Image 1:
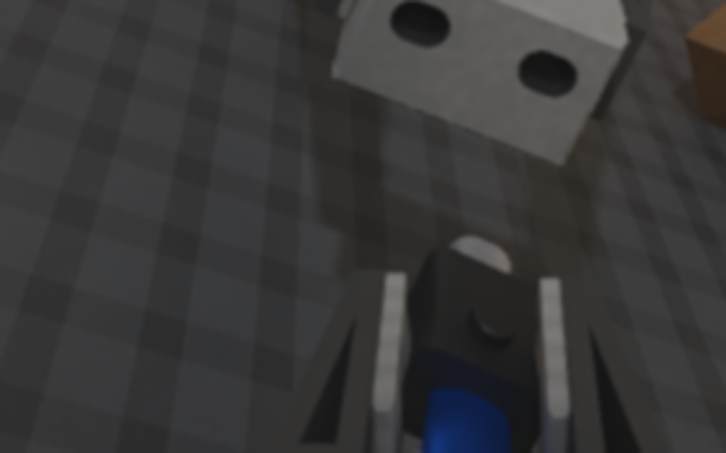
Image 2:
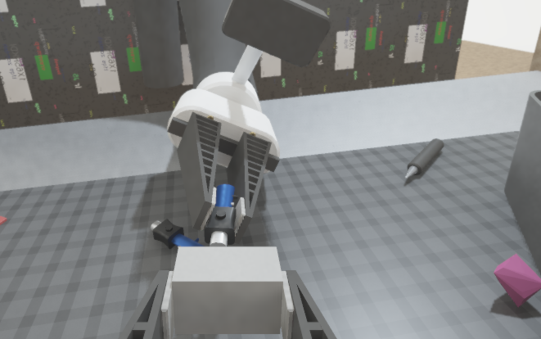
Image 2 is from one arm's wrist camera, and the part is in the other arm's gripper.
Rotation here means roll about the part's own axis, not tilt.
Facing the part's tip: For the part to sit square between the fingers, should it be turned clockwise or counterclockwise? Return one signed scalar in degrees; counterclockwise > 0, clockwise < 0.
-23

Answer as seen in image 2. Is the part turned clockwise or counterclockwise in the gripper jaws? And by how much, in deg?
Counterclockwise, 23 deg

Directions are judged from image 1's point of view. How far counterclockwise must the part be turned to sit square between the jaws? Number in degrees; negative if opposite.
23

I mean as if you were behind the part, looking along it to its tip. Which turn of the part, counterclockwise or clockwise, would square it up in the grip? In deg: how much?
Counterclockwise, 23 deg
